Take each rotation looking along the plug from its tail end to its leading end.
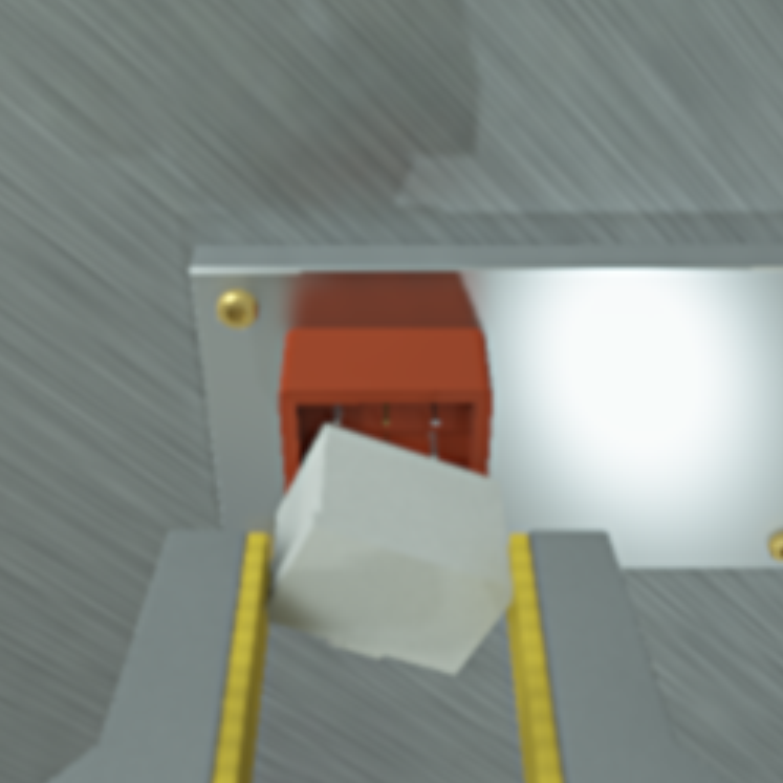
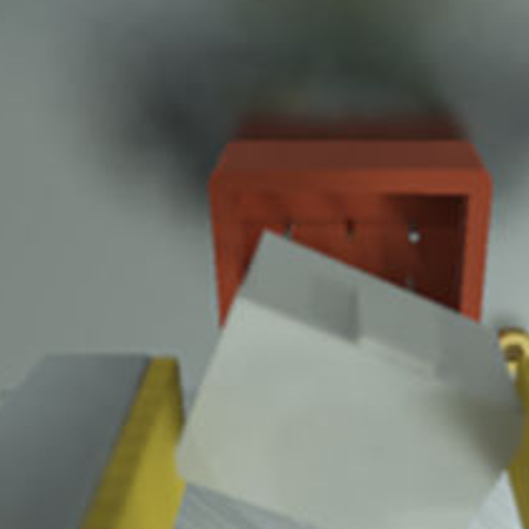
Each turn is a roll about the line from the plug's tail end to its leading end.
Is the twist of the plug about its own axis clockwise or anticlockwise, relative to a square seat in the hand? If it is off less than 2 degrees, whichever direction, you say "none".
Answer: Clockwise

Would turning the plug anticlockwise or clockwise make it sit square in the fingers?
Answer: Anticlockwise

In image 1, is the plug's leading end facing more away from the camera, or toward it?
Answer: Away
